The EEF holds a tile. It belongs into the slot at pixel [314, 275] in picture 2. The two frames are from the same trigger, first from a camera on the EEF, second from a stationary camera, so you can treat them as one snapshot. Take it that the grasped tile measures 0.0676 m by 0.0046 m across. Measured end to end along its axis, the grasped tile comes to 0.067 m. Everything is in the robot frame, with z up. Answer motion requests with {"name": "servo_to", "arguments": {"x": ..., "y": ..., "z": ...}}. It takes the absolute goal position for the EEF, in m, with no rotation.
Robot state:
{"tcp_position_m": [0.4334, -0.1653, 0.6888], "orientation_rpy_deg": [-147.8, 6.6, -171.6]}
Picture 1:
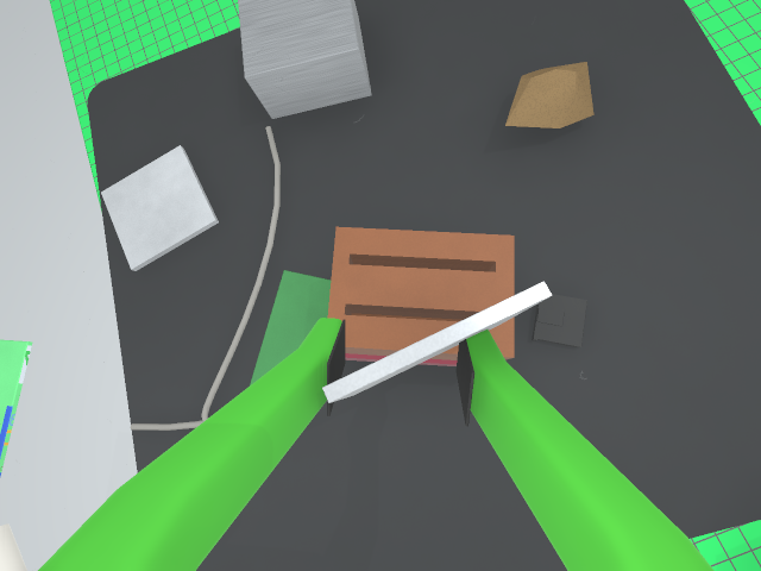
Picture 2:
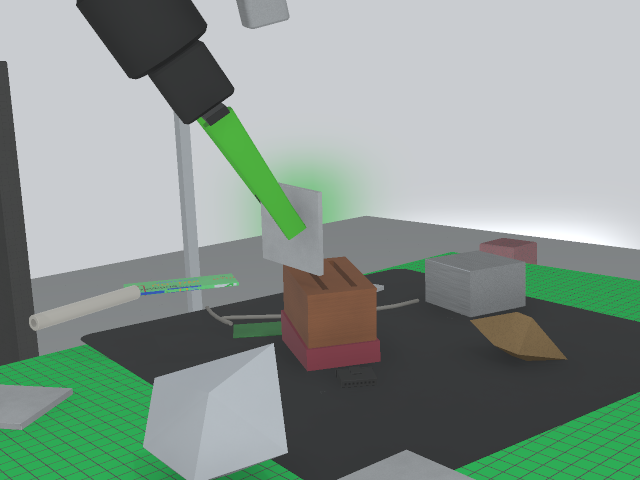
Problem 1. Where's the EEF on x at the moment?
0.4334 m
